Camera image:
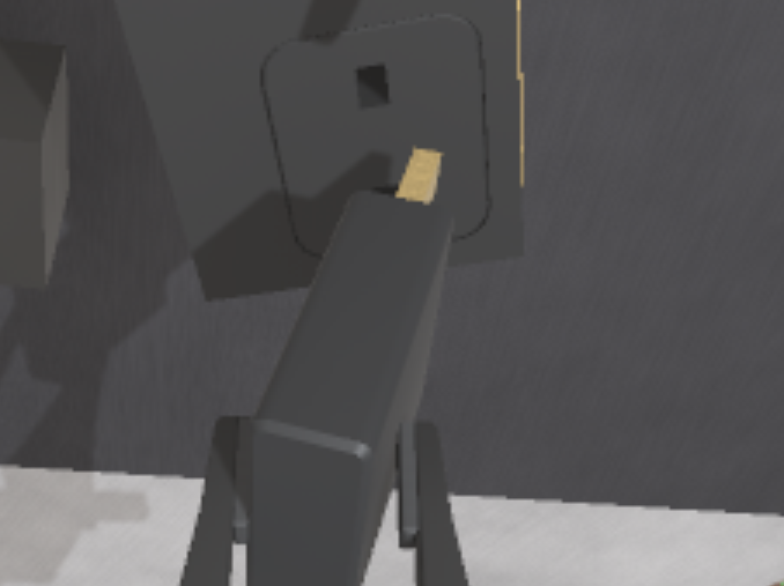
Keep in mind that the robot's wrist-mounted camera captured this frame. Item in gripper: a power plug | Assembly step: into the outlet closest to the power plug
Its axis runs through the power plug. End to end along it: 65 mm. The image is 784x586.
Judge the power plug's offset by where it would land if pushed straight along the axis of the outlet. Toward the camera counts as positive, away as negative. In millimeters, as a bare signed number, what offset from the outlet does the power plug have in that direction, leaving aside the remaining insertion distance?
-6.8
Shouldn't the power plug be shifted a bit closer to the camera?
Yes
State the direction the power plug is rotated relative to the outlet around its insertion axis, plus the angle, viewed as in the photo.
clockwise, 12°
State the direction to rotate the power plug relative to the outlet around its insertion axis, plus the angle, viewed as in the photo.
counterclockwise, 12°
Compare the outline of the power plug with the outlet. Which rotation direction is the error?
Clockwise
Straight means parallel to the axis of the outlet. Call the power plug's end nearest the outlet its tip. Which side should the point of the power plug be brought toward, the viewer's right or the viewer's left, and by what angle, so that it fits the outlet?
The viewer's left, 16°
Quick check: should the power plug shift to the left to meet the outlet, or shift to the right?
It should shift to the left.
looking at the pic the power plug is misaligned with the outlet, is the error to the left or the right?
to the right
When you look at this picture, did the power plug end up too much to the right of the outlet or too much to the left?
right
